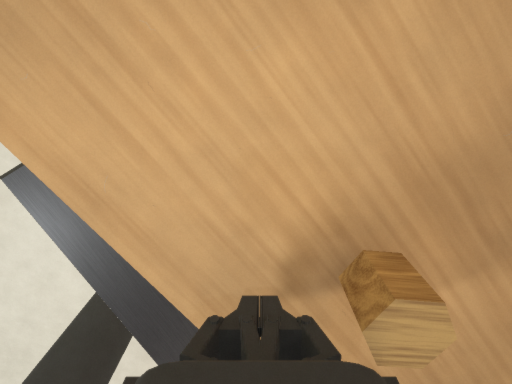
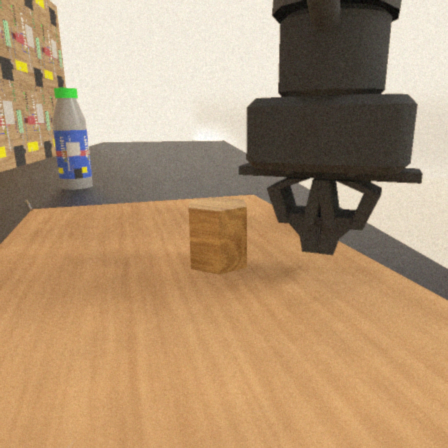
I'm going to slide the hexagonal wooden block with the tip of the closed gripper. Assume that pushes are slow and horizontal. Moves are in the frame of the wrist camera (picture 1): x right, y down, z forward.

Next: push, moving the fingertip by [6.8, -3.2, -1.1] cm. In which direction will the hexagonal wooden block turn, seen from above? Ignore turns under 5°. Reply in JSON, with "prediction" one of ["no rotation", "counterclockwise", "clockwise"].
{"prediction": "clockwise"}
